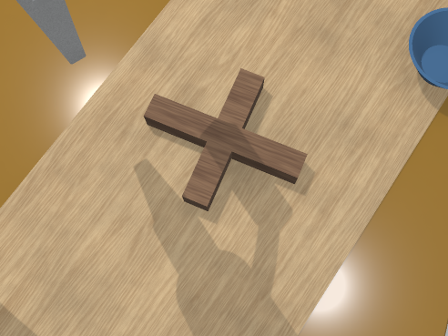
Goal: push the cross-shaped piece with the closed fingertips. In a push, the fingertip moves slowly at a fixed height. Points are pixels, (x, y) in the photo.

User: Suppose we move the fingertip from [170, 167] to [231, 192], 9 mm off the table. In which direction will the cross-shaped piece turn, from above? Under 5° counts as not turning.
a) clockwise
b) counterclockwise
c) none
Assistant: b
